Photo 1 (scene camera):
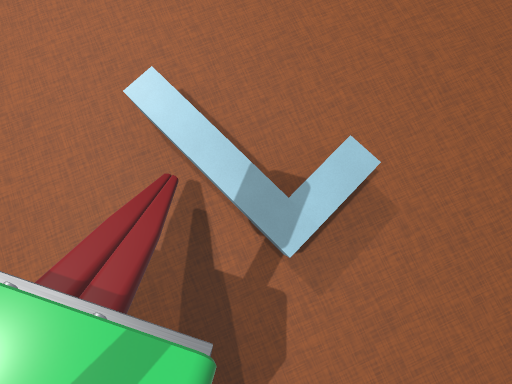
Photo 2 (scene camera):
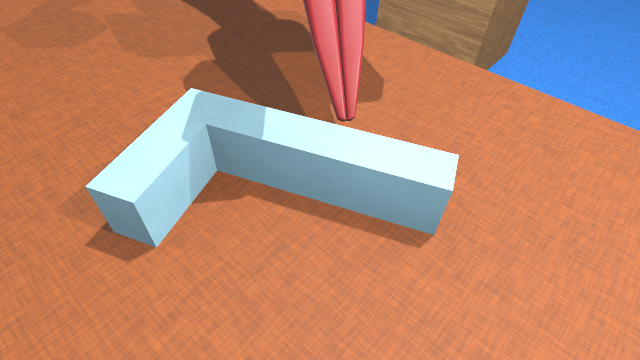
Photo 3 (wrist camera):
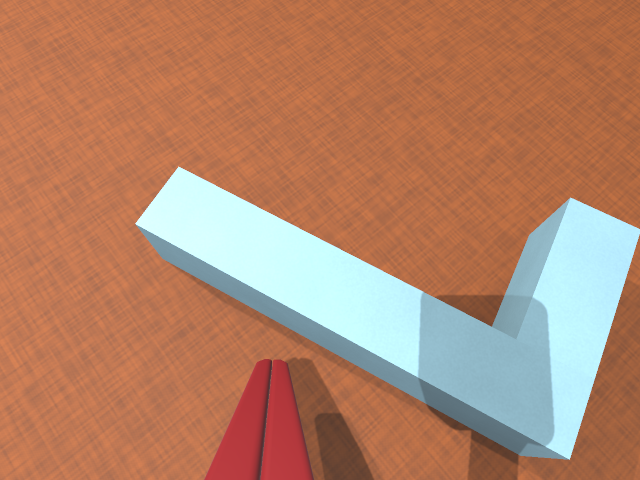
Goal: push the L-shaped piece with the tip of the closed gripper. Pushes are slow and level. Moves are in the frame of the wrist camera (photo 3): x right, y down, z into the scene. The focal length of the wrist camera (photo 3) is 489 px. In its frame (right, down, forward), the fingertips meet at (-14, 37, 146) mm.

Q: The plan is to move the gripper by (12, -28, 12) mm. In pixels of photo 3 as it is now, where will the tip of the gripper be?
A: (313, 268)

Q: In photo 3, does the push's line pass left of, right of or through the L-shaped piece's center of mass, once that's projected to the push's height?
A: Left of it

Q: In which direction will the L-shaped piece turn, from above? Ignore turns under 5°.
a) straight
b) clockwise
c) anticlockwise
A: b

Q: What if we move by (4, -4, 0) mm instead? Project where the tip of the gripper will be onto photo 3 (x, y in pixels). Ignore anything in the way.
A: (287, 350)
